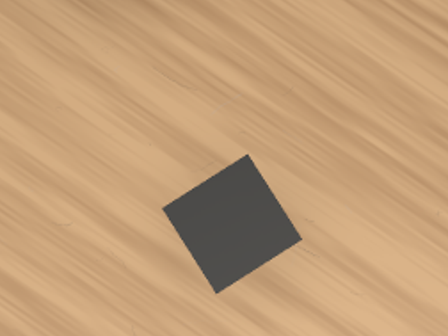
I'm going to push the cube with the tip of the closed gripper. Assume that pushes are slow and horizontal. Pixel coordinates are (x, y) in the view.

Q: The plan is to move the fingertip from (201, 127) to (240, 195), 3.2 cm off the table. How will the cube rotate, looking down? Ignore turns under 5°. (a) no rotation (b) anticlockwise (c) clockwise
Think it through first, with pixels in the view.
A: In the view, it goes mostly down.
The center of mass is at (234, 226).
The push's line passes right of the center of mass.
Pushing down, right of the center of mass, turns it clockwise.
Answer: c
